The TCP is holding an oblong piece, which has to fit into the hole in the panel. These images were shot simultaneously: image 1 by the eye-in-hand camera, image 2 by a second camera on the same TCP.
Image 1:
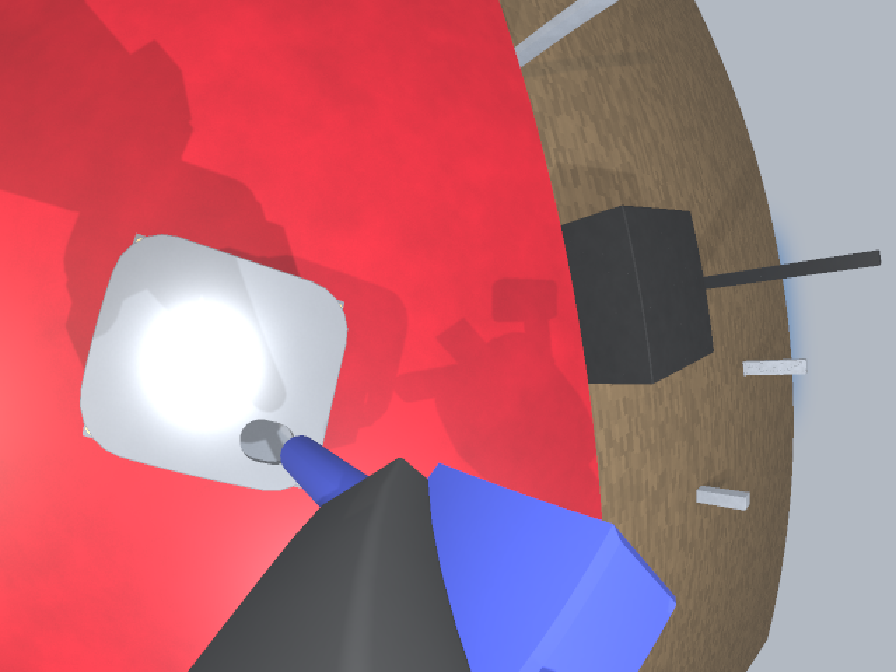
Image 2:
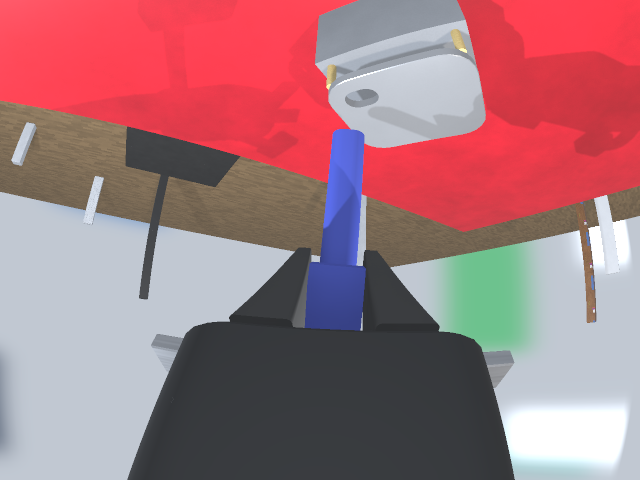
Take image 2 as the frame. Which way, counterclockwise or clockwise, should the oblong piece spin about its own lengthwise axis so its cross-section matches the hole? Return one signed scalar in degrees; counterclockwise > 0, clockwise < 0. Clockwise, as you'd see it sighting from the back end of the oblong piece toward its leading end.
28.0
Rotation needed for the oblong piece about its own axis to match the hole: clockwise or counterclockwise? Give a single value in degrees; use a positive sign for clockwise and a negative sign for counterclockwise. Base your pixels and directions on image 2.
-28.0
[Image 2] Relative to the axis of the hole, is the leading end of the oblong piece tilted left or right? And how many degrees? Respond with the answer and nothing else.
Right, 2.9°
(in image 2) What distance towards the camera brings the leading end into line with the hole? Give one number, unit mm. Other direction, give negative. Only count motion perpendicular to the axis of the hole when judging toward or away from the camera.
3
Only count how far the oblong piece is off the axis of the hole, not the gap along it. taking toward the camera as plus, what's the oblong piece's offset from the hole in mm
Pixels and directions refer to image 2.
-3 mm
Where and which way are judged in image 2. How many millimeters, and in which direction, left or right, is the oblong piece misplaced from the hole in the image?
7 mm, left
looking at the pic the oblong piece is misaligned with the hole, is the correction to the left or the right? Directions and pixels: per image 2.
to the right
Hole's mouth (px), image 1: [267, 442]
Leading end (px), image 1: [306, 461]
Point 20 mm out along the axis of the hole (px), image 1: [278, 454]
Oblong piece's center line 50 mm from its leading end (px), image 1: [386, 526]
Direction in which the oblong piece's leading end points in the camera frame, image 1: [-0.54, 0.02, 0.84]
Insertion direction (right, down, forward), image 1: [-0.51, 0.06, 0.86]
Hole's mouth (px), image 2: [361, 98]
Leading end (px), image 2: [348, 135]
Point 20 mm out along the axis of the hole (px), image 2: [362, 129]
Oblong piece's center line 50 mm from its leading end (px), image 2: [341, 231]
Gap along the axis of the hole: 22 mm
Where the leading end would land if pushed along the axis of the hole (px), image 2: [348, 102]
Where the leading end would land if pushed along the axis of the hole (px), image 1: [290, 447]
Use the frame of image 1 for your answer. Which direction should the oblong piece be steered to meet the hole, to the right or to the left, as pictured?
It should be steered to the left.
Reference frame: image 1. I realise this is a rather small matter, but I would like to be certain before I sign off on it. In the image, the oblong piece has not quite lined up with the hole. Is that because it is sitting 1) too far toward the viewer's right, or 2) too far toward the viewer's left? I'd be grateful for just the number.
1
